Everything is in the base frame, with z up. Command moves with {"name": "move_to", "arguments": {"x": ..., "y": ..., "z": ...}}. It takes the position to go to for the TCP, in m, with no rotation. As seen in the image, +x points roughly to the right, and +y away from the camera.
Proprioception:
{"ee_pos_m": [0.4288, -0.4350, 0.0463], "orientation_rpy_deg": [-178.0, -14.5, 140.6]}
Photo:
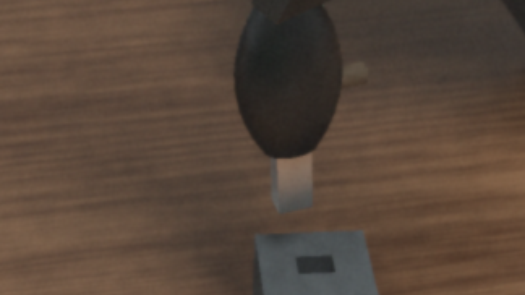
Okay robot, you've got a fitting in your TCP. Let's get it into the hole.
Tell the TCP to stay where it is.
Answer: {"name": "move_to", "arguments": {"x": 0.4288, "y": -0.4350, "z": 0.0463}}
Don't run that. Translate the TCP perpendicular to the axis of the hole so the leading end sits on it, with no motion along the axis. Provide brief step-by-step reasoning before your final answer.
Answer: Now at [0.4288, -0.4350, 0.0463]
Move by [0.0028, -0.0024, 0.0000]
x: 0.4288 + 0.0028 = 0.4316
y: -0.4350 - 0.0024 = -0.4374
z: 0.0463 + 0.0000 = 0.0463
=> {"name": "move_to", "arguments": {"x": 0.4316, "y": -0.4374, "z": 0.0463}}
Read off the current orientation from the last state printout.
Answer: [-178.0, -14.5, 140.6]
